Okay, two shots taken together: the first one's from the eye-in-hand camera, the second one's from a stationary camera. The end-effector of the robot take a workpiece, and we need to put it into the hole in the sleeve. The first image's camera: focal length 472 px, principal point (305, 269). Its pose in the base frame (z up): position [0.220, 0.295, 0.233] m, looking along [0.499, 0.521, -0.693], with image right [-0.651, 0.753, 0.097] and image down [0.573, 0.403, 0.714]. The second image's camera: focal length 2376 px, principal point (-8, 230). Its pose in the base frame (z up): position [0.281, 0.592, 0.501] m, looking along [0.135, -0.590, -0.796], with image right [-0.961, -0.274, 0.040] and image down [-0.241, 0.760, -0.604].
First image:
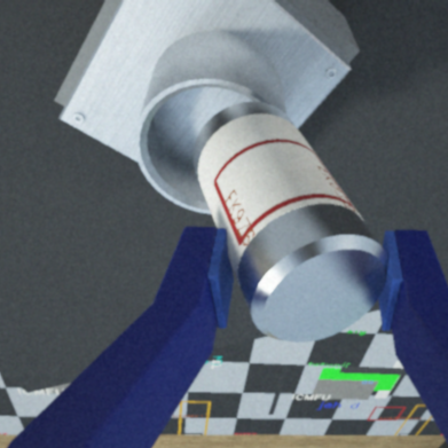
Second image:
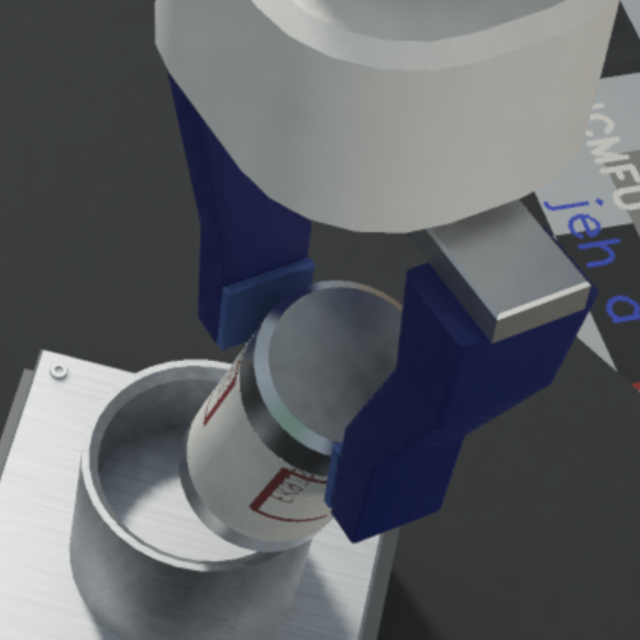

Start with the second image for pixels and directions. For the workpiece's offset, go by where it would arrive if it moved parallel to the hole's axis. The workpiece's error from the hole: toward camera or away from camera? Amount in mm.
Toward camera, 4.4 mm.

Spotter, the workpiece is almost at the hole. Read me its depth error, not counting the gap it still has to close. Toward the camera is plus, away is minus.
+4.4 mm

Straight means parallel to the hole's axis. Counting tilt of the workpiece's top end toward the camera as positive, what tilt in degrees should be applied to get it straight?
-12°

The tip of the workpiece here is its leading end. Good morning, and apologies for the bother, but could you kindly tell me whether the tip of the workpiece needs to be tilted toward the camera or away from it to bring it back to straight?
Toward

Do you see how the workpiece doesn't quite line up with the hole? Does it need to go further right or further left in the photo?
It needs to go further left.
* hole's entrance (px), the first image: (215, 154)
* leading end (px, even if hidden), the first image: (245, 150)
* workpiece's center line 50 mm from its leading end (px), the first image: (304, 259)
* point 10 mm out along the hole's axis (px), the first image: (213, 172)
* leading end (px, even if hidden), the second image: (258, 473)
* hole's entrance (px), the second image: (204, 462)
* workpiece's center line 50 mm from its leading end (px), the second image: (328, 389)
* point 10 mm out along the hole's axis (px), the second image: (210, 435)
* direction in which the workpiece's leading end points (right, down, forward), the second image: [-0.15, 0.39, 0.91]
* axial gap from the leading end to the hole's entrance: 7.5 mm
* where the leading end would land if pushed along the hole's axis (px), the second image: (253, 493)
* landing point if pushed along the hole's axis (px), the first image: (245, 137)

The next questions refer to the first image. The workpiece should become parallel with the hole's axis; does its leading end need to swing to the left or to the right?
right

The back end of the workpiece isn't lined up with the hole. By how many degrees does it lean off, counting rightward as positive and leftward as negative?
+15°
